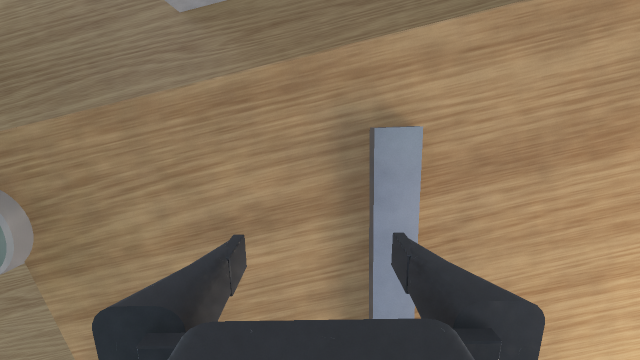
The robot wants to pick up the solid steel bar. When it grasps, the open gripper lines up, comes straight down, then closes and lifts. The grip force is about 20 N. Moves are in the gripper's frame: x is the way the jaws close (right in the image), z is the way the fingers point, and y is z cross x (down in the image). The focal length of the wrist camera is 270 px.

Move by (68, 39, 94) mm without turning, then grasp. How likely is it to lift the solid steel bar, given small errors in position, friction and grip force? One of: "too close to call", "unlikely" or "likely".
likely

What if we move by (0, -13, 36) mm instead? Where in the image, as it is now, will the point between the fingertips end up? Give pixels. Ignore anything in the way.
(318, 208)

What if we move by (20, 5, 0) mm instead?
(353, 257)

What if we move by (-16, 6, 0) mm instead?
(290, 260)
